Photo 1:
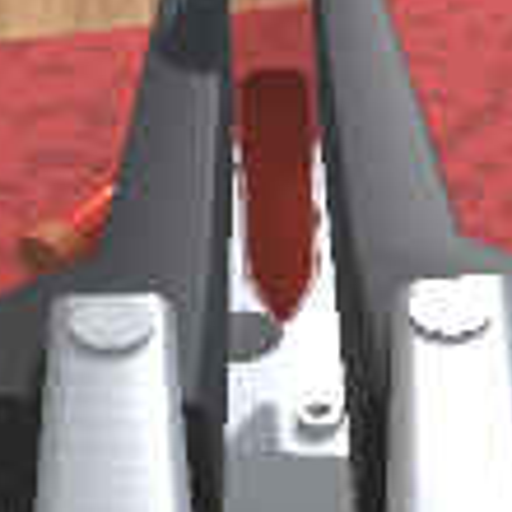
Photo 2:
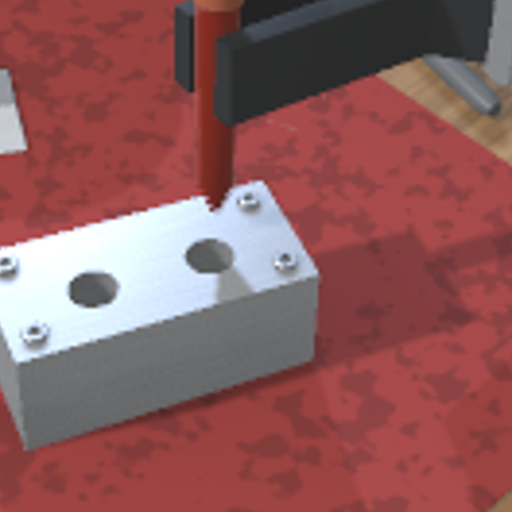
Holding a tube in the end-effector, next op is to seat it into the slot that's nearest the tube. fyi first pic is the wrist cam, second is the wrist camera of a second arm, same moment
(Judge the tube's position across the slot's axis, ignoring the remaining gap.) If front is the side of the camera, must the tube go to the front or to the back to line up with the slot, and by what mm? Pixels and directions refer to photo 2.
To the front, 8 mm.
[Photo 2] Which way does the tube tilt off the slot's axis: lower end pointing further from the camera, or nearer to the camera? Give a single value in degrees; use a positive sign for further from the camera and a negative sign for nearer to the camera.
-4.5
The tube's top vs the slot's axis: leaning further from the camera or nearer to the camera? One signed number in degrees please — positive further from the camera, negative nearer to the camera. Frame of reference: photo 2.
4.5
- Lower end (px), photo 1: (283, 322)
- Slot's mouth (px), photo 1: (238, 336)
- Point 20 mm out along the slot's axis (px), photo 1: (219, 205)
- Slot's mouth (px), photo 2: (209, 256)
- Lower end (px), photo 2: (215, 210)
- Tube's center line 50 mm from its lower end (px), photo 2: (218, 13)
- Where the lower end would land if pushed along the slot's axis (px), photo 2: (215, 230)
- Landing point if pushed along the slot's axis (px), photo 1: (287, 360)
